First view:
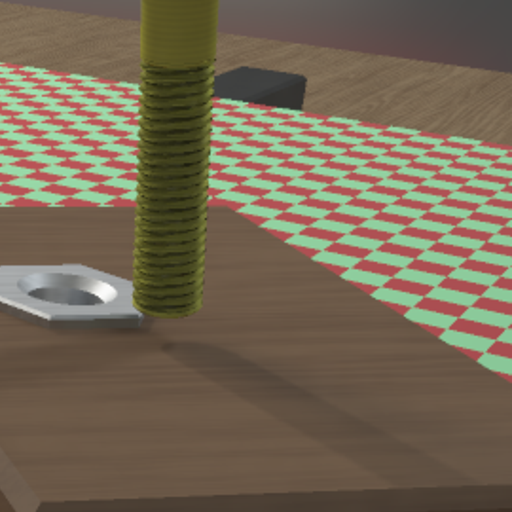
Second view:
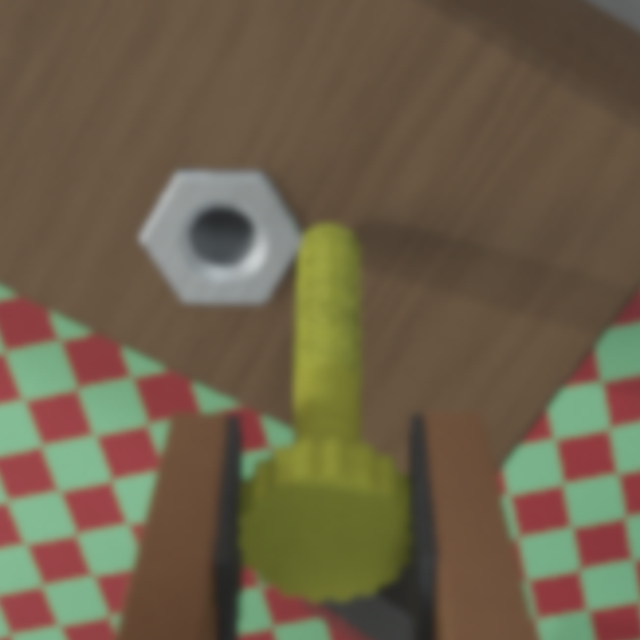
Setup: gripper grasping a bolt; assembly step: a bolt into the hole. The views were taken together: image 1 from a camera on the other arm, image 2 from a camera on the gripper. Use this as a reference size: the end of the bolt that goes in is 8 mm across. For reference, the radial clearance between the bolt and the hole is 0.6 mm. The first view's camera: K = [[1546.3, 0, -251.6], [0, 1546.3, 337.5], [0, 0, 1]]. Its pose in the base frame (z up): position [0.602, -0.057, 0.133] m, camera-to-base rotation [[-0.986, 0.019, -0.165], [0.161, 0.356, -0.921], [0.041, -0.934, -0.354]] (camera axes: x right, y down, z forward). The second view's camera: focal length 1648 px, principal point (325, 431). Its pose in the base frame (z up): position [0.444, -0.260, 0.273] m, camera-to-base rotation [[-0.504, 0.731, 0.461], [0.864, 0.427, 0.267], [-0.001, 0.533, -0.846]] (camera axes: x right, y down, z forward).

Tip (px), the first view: (166, 304)
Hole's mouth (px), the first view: (66, 288)
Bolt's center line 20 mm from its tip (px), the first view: (174, 137)
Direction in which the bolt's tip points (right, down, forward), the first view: [0.08, 0.90, 0.44]
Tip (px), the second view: (329, 247)
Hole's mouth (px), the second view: (222, 241)
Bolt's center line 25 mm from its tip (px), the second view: (327, 366)
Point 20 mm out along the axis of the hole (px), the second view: (213, 312)
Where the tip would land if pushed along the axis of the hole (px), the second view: (329, 240)
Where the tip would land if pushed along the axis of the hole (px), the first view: (164, 322)
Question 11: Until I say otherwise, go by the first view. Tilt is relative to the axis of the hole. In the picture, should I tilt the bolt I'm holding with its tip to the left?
Yes
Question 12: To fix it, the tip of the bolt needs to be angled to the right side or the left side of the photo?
It needs to be angled to the left side.
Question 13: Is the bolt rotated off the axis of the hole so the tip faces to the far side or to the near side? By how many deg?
Far side, 7°
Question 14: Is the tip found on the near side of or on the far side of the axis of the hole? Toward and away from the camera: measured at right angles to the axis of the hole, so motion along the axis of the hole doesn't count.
Near side
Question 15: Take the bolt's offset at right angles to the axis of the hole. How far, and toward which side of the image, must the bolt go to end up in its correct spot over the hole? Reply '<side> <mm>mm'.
left 11.6mm
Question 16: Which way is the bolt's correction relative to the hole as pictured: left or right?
Left
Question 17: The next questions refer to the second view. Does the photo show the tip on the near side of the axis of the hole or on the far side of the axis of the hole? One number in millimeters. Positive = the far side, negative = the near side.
-1.1
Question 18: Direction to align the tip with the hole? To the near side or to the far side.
Far side
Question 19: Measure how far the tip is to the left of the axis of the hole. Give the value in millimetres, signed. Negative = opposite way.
-14.1
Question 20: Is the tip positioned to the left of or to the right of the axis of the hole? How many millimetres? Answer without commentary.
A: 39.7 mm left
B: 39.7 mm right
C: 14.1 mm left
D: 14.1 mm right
D
